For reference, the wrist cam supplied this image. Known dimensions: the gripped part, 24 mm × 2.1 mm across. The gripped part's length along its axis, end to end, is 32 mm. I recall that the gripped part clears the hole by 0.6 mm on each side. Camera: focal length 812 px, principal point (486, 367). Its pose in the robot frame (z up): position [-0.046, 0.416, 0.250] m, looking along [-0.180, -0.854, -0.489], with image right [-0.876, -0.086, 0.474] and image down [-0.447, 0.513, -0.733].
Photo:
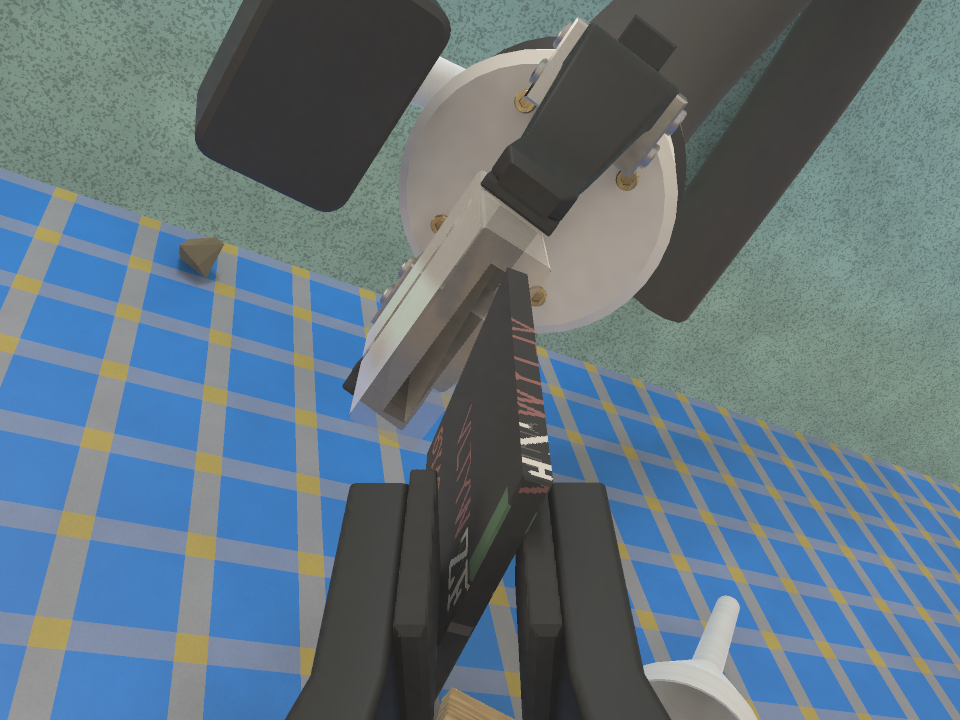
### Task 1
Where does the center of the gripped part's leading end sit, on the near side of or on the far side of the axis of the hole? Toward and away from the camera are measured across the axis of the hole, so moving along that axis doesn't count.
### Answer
Near side
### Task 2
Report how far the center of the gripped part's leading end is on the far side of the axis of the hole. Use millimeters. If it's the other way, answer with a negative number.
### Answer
-6.7
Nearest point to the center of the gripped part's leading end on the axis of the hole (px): (441, 421)
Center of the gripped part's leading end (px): (474, 368)
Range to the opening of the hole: 10.2 cm
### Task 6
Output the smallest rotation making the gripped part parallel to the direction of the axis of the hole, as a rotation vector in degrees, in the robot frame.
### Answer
[1, 0, 0]
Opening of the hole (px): (445, 347)
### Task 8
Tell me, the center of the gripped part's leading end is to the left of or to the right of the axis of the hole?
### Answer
Right
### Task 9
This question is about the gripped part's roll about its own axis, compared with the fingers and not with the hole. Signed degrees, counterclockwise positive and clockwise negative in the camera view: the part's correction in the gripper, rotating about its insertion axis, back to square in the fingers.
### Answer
20.7°
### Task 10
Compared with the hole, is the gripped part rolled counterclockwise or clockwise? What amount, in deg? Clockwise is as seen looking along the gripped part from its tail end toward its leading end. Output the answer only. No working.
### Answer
13.3° counterclockwise
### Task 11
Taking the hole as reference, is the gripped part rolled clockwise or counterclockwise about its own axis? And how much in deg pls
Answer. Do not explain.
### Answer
13.3° counterclockwise
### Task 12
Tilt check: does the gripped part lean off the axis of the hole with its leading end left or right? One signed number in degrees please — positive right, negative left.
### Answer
+0.6
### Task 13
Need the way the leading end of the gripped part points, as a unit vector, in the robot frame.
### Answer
[0.09, -1.00, -0.04]
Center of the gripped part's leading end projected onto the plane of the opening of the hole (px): (472, 299)
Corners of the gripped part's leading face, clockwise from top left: (507, 266), (527, 273), (445, 457), (427, 452)
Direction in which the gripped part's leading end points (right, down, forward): [-0.01, -0.52, 0.85]
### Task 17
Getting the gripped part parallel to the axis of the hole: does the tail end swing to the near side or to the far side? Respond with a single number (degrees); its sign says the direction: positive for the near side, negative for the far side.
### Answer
+1.0
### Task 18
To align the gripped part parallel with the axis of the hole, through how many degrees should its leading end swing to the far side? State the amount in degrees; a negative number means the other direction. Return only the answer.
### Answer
+1.0
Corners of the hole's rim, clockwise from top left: (490, 263), (513, 277), (404, 422), (382, 411)
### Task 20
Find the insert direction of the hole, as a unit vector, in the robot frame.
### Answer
[0.09, -0.99, -0.06]
